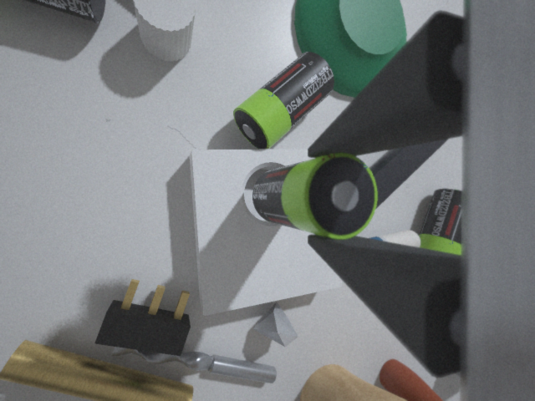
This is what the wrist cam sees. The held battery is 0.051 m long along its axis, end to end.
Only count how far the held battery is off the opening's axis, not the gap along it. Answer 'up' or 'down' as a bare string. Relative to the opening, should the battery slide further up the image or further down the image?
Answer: up
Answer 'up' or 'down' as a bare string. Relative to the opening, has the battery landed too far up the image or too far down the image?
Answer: down
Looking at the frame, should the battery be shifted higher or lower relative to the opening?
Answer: Higher
